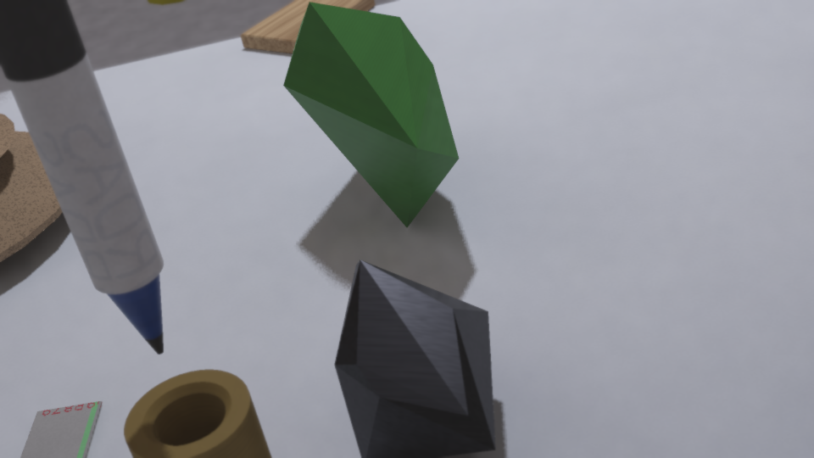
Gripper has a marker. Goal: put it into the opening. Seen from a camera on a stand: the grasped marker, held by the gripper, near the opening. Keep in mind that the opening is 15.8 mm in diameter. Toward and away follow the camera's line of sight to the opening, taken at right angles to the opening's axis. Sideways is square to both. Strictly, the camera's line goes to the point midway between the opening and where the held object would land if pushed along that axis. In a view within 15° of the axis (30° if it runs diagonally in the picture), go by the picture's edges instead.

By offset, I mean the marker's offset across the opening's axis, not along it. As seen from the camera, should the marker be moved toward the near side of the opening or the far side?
near
